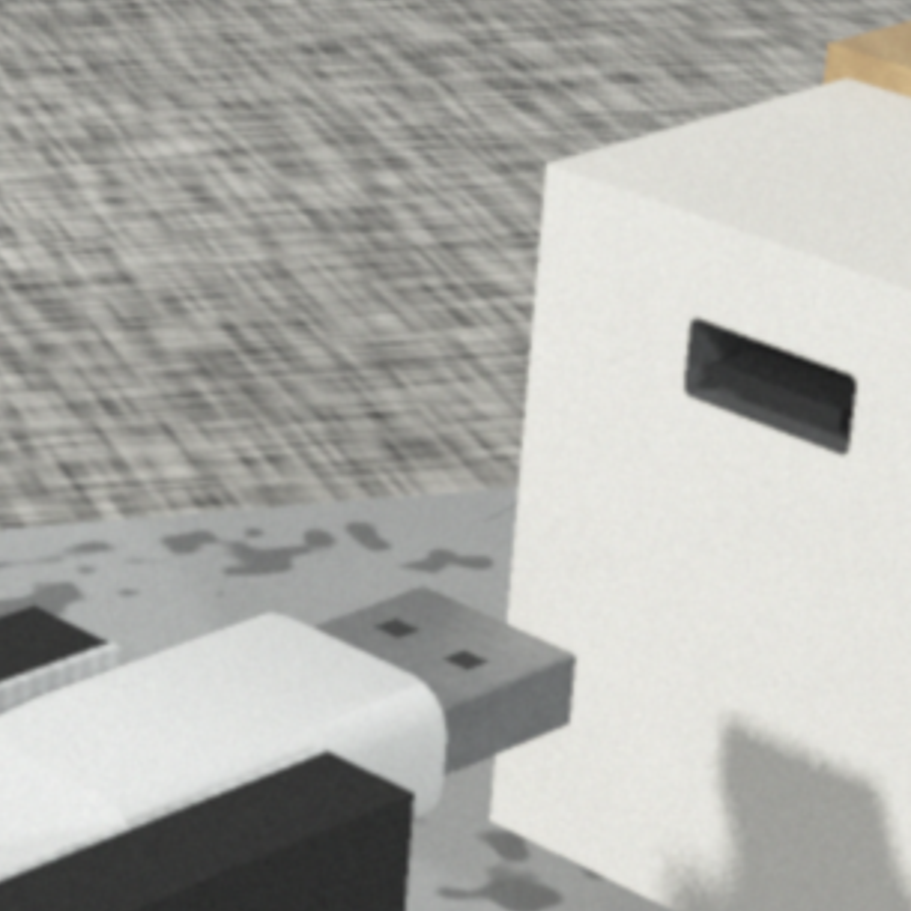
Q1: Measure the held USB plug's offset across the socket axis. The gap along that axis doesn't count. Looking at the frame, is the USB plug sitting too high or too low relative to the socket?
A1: Too low
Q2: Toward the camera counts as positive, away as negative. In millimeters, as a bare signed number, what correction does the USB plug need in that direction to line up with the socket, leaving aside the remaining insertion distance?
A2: 7
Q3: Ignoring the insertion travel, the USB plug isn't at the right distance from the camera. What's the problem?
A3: It's too far from the camera.
